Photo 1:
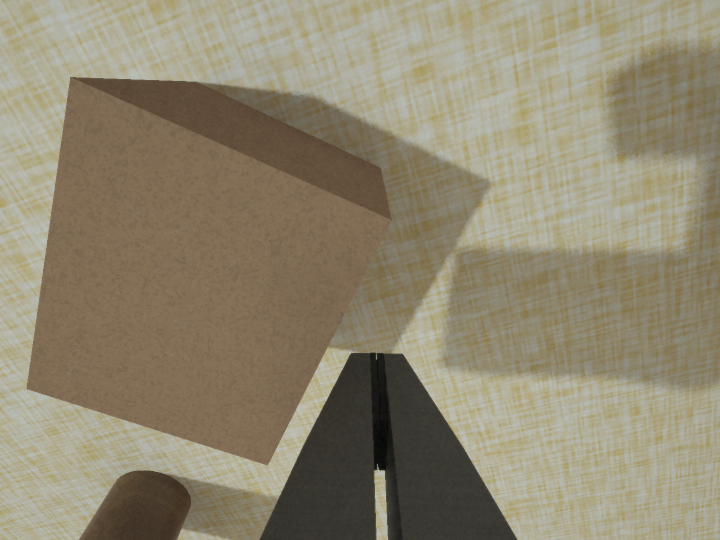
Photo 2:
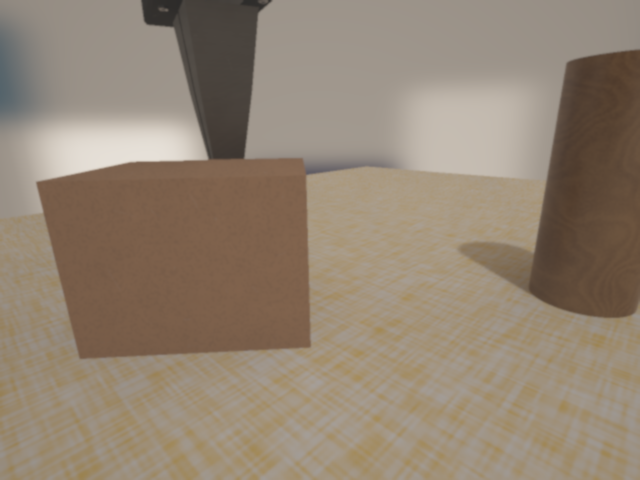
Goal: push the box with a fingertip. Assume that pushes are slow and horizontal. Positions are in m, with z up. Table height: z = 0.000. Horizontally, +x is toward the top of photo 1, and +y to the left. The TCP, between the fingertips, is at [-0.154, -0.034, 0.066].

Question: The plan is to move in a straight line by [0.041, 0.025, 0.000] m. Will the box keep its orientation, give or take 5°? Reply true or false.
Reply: false

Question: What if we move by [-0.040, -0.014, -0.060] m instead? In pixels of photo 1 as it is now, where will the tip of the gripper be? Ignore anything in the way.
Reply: [400, 361]

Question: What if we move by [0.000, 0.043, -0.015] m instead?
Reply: [246, 344]
